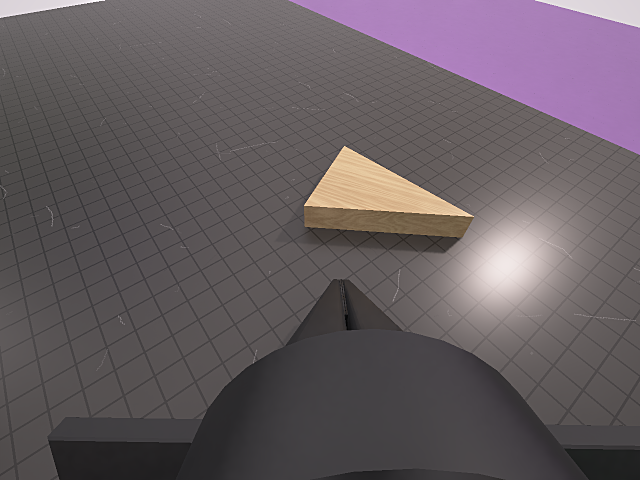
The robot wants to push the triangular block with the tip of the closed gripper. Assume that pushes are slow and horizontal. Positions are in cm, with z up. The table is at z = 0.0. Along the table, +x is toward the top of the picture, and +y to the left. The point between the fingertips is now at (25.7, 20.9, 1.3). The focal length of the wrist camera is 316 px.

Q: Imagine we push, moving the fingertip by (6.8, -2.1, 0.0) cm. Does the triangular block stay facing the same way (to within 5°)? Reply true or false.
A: true
